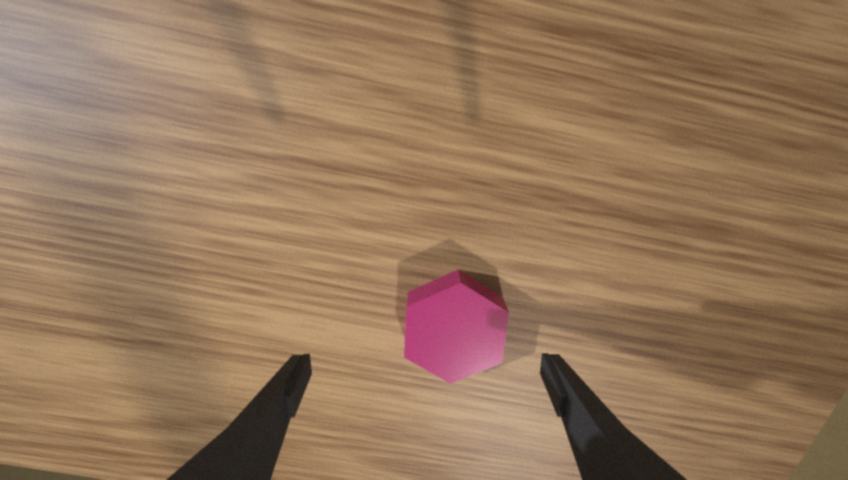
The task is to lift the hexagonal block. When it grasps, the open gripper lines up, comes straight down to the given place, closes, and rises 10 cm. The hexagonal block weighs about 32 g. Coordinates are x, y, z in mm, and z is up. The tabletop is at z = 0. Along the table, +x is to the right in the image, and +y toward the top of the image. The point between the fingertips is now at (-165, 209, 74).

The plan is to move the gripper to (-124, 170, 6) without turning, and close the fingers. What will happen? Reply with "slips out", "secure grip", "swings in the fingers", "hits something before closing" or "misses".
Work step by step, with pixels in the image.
Open fingertips: (427, 348) and (577, 348)
Their height above the table: 6 mm
Way in: a finger hits the hexagonal block at (423, 352).
Answer: hits something before closing

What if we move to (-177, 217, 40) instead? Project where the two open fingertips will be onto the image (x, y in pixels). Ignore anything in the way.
(300, 295) and (490, 295)

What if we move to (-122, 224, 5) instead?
(431, 250) and (593, 250)

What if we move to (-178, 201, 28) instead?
(310, 316) and (483, 316)

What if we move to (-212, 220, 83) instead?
(154, 349) and (402, 348)

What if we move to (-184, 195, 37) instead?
(293, 339) and (472, 339)

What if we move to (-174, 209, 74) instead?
(286, 363) and (515, 362)

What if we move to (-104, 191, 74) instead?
(485, 404) and (705, 404)

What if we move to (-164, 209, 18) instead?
(344, 291) and (512, 291)
